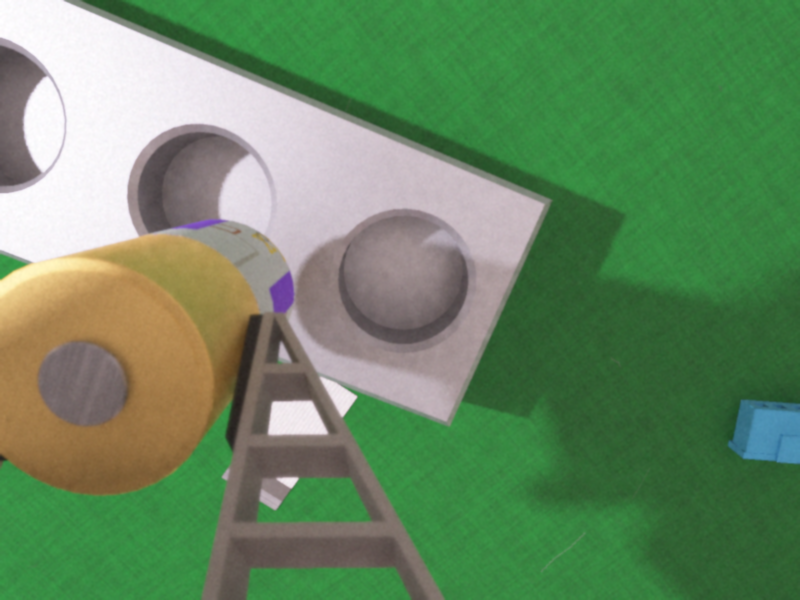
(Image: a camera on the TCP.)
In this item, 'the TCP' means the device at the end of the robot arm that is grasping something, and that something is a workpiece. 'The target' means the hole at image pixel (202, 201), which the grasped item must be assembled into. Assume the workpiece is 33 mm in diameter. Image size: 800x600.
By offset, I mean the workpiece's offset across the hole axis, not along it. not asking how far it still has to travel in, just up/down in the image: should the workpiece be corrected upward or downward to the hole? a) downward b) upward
b
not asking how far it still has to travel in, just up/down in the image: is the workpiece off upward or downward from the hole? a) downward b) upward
a
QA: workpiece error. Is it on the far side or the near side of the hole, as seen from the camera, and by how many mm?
Near side, 5 mm
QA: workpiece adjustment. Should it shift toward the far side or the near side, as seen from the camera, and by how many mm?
Far side, 5 mm
